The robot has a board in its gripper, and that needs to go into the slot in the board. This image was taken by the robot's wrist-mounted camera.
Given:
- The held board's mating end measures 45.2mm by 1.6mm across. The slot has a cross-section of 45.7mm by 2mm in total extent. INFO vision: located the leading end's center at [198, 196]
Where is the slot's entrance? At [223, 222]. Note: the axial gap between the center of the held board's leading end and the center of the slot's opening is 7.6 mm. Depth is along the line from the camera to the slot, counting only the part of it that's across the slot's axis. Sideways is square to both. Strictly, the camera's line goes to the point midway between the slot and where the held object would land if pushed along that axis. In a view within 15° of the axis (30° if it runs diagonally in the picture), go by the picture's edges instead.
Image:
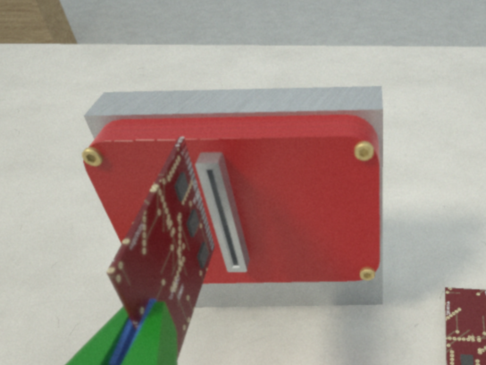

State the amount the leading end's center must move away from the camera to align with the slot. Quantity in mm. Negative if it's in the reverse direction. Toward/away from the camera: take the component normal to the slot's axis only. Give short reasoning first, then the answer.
Leading end at [198, 196], slot at [223, 222]
Gap along the axis ≈ 7.6 mm
Pushed straight in, it lands at [203, 183]
Its miss has a component of 29.6 px towards the camera
Scale that way ≈ 2.11 px/mm
Offset = 29.6 / 2.11 = 14.0 mm
Answer: 14.0
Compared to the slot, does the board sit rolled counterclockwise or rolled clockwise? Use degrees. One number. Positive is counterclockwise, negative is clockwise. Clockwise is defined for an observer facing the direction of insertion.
-1
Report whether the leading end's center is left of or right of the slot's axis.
left
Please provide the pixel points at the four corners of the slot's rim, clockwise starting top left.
[205, 170], [211, 170], [238, 266], [233, 266]
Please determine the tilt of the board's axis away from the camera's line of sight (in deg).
39°
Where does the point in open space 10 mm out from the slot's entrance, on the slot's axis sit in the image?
[217, 240]
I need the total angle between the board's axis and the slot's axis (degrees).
0°
